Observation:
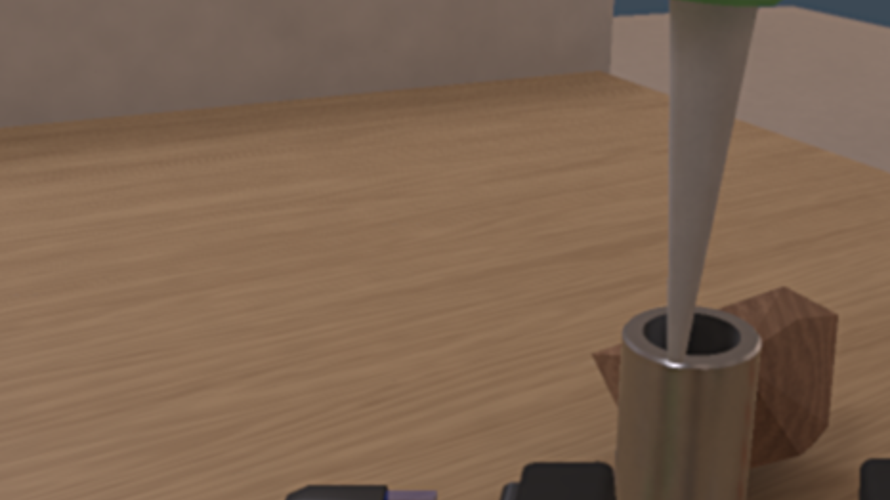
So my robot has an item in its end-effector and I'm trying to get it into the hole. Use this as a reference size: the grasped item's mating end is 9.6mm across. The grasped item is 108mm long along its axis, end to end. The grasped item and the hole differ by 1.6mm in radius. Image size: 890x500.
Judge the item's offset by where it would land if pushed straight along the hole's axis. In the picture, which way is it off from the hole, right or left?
left
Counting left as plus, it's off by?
1.7 mm
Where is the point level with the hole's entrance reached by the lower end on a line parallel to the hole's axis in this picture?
(674, 378)
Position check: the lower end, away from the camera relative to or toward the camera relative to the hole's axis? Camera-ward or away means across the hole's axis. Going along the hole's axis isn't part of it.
toward
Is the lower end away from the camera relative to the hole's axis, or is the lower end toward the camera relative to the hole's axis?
toward
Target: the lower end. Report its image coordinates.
(675, 361)
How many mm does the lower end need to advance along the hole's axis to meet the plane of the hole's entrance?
2.3 mm
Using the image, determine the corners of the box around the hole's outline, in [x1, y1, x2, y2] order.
[642, 312, 741, 355]
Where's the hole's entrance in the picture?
(691, 333)
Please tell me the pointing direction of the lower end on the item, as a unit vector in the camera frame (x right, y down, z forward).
[-0.09, 0.96, 0.28]
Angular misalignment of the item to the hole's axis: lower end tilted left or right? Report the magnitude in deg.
2° left
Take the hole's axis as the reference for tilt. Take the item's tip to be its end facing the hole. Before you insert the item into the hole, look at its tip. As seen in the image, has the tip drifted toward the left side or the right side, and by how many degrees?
The left side, 2 degrees
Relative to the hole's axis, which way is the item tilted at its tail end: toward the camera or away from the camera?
away
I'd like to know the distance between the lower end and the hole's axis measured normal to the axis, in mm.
12.7
